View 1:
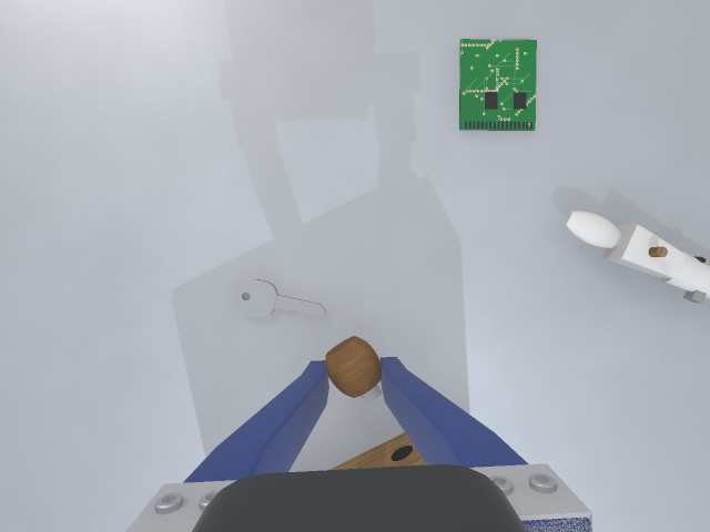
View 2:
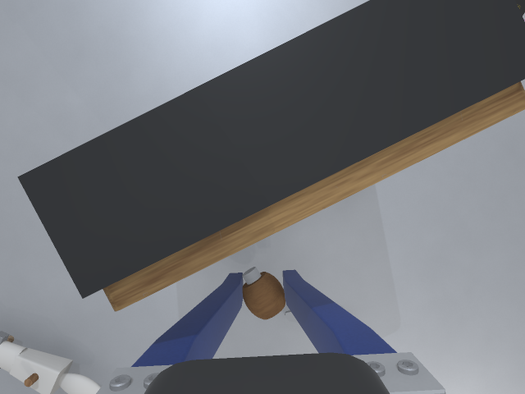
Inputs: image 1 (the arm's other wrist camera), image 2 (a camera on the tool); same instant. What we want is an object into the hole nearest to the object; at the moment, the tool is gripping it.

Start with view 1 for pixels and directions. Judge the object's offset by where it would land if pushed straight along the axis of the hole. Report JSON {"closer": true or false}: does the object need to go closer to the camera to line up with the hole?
{"closer": false}

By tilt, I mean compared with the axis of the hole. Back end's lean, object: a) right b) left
b

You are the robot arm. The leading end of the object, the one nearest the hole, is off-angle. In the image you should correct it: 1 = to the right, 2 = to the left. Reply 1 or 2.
2
